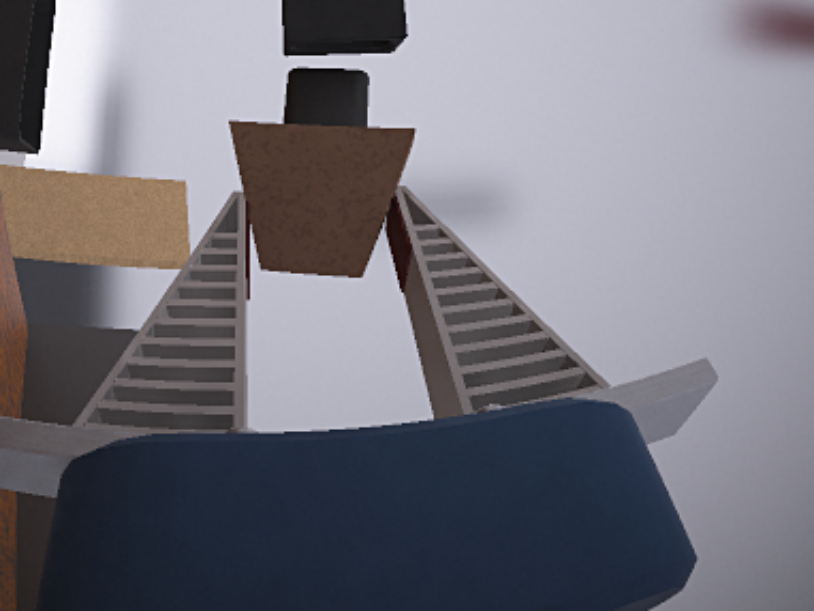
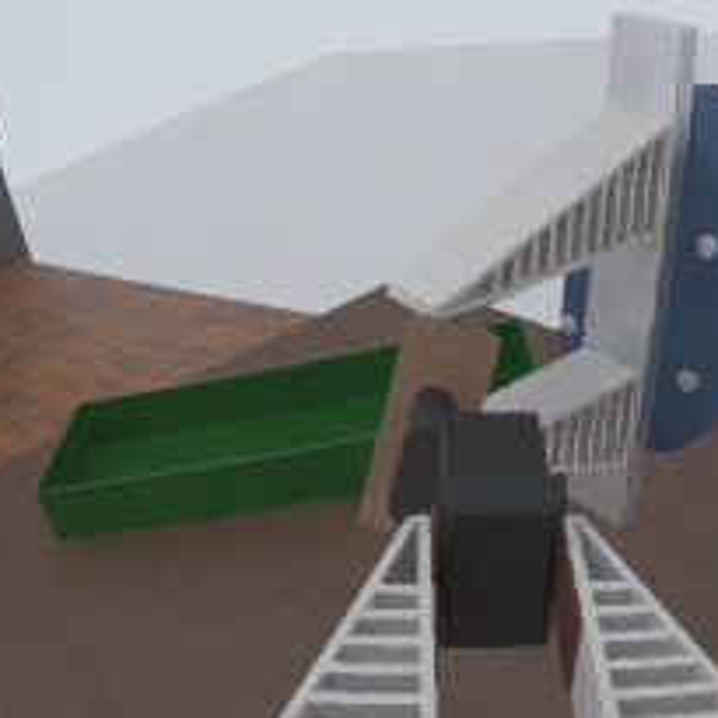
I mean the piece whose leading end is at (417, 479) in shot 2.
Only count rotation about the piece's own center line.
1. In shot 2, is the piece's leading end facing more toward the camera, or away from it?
Toward
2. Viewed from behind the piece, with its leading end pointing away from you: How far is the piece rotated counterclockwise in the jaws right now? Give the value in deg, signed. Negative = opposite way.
11.3
